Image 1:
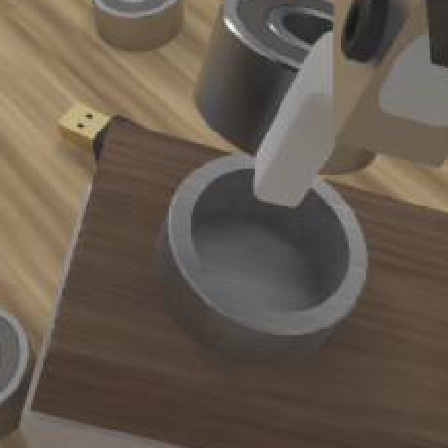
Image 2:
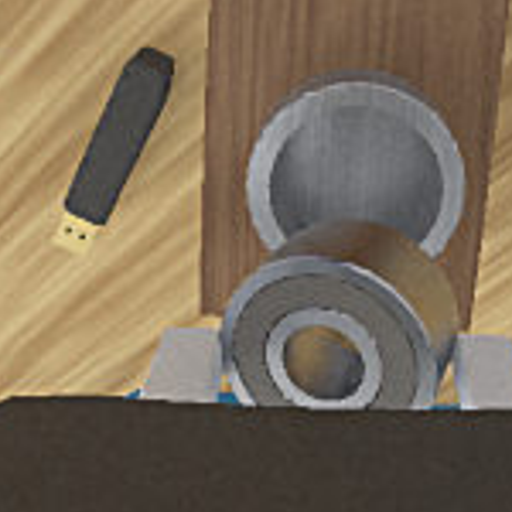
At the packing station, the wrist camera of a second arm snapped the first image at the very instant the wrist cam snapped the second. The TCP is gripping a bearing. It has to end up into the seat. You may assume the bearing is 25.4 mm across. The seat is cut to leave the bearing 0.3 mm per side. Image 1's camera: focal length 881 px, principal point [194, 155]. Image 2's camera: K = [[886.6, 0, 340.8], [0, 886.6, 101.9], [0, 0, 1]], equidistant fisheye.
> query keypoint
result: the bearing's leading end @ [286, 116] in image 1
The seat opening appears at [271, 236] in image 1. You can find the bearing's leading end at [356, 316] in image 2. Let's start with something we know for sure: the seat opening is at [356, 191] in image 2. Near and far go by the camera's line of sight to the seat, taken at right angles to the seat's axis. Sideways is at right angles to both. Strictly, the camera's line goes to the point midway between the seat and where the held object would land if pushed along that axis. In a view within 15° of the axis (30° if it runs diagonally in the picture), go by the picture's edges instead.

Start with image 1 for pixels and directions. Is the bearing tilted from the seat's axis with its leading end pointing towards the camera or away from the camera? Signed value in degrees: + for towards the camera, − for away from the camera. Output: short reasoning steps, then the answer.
Leading end at [286, 116]
10 mm back along its center line: [311, 50]
If it were straight, that would be at [312, 65]
The difference has a component of 15.9 px away from the camera
At about 5.42 px/mm, that's 15.9 / 5.42 = 2.9 mm
Its tail end leans asin(2.9 / 10) = 17° that way, so its leading end points towards the camera
Answer: 17
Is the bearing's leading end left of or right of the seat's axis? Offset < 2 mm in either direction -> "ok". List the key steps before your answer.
Leading end at [286, 116], seat at [271, 236]
Gap along the axis ≈ 27.3 mm
Pushed straight in, it lands at [228, 225]
Its miss has a component of 43.1 px left
Scale that way ≈ 6.46 px/mm
Offset = 43.1 / 6.46 = 6.7 mm
Answer: Left
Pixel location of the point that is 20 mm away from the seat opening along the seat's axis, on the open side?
[316, 162]
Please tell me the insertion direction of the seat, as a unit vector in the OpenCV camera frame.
[-0.25, 0.59, 0.77]
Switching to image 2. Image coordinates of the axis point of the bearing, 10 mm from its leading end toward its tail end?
[330, 353]
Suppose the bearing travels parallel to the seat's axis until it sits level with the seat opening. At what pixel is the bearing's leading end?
[353, 235]
